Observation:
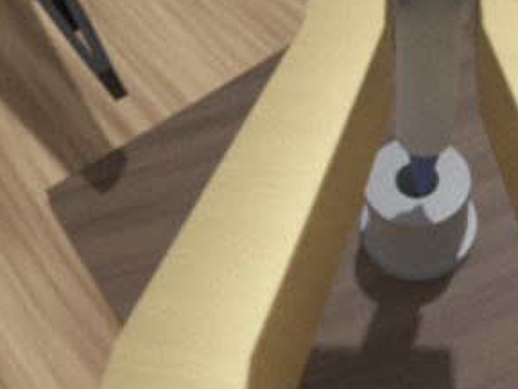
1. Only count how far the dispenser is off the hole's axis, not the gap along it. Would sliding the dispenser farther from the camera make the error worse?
No

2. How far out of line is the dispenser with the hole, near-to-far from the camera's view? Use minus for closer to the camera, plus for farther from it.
-5.5 mm

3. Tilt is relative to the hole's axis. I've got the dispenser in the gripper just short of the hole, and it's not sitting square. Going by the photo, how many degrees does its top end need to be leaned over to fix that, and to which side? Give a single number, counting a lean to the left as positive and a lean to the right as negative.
3°

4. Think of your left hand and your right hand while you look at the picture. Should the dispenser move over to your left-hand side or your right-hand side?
It should move over to the left-hand side.

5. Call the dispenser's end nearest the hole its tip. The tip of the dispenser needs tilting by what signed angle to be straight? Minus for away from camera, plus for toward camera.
-5°

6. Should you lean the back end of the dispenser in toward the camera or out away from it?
toward
